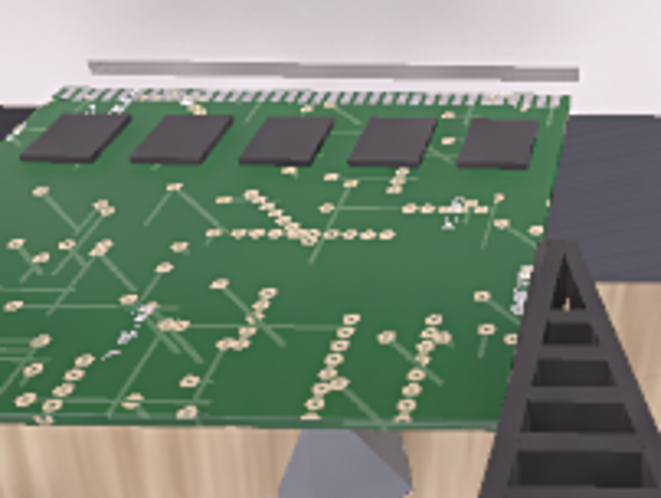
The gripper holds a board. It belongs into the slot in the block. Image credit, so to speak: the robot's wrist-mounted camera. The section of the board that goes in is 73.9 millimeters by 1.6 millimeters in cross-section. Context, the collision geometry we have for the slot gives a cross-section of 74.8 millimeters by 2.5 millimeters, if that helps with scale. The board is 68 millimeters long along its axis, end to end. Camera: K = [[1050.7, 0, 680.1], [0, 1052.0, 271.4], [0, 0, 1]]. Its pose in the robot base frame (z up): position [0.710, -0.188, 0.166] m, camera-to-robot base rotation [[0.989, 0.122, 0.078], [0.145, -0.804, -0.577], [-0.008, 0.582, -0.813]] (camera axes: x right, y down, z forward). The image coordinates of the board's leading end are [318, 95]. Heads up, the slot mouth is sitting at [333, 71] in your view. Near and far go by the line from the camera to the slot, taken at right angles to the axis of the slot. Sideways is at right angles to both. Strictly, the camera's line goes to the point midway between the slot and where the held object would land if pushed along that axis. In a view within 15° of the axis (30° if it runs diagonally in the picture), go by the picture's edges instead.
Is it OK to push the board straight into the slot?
Yes. It's lined up and straight, so slide it straight in.
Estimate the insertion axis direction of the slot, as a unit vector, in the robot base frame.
[0.00, 0.00, -1.00]
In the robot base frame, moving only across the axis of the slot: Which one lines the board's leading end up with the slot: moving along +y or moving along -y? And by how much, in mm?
0.0 mm
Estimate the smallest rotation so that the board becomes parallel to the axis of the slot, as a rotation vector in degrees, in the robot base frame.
[0, 0, 0]
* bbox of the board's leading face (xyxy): [73, 86, 560, 103]
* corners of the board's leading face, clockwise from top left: [73, 86], [560, 93], [560, 103], [77, 96]
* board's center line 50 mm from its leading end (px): [184, 303]
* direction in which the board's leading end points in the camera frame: [0.01, -0.58, 0.81]
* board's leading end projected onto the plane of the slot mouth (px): [333, 71]
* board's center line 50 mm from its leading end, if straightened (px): [183, 303]
